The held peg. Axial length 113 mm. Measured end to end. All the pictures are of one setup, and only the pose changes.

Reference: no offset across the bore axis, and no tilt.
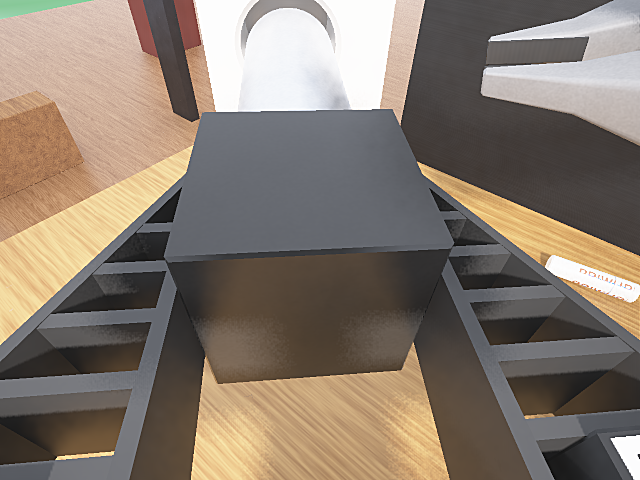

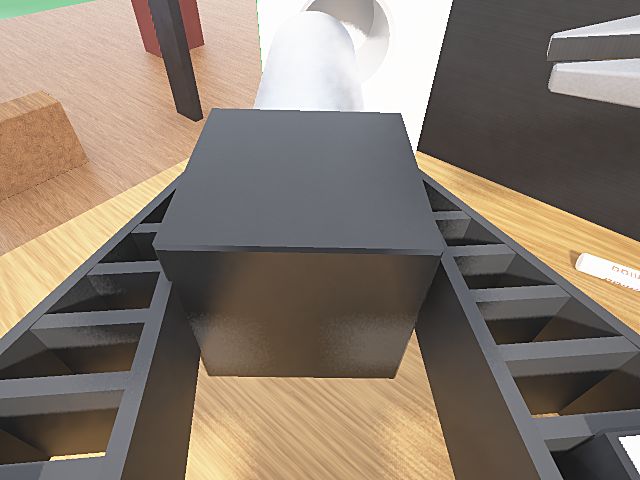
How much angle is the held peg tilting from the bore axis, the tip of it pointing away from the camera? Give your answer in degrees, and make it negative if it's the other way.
2
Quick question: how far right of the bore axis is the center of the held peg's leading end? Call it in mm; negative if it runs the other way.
-12.4
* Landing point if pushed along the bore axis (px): x=311, y=50

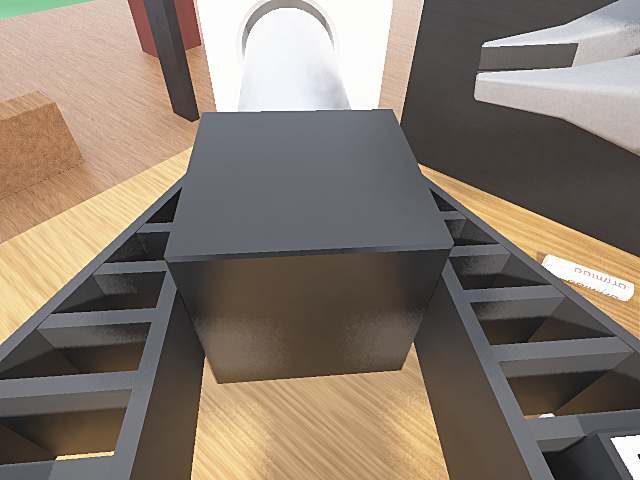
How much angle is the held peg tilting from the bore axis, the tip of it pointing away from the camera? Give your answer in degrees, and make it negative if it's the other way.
0
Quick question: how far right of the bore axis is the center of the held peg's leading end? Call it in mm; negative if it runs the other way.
0.2
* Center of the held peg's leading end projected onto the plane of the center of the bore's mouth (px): x=288, y=45

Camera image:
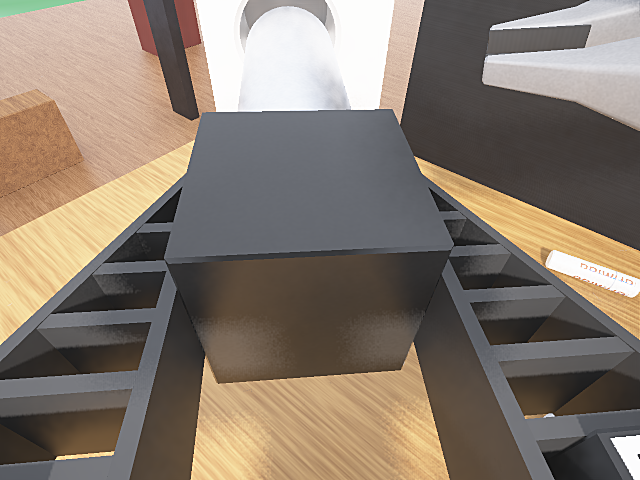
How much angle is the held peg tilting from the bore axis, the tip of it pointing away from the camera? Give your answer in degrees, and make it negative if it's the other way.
0
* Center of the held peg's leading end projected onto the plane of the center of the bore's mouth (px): x=288, y=45
